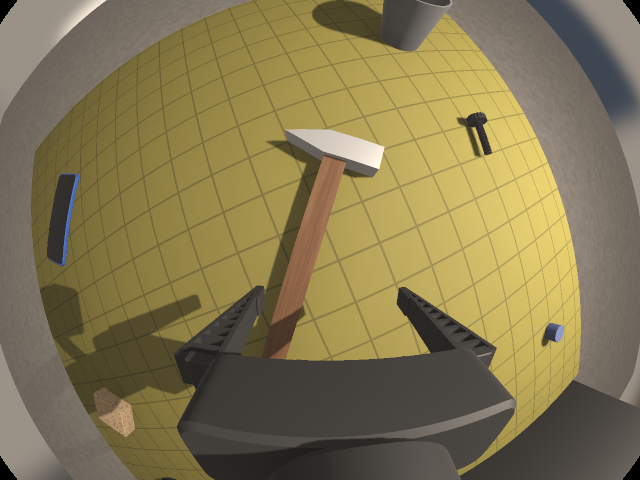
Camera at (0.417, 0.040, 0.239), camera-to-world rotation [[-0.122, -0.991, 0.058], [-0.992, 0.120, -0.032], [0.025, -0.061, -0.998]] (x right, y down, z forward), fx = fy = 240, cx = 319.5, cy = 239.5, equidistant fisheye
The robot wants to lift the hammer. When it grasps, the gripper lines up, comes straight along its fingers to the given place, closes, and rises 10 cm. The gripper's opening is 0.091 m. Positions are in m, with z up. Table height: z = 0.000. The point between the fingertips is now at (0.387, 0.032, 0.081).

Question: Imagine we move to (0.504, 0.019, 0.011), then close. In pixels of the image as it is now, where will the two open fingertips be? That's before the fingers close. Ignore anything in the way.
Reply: (280, 164) and (369, 167)

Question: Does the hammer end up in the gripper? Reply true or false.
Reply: false

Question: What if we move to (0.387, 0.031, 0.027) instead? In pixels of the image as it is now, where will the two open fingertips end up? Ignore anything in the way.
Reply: (276, 284) and (377, 286)

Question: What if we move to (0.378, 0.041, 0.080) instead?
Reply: (253, 308) and (385, 310)

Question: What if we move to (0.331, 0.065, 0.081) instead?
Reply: (233, 370) and (357, 375)

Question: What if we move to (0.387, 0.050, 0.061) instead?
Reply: (246, 292) and (365, 295)

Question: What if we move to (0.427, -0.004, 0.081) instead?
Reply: (310, 229) and (435, 232)

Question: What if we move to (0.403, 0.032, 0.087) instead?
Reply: (259, 273) and (397, 275)

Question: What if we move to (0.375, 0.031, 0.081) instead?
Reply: (267, 313) and (399, 313)

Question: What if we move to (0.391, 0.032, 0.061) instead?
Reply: (269, 285) and (388, 287)
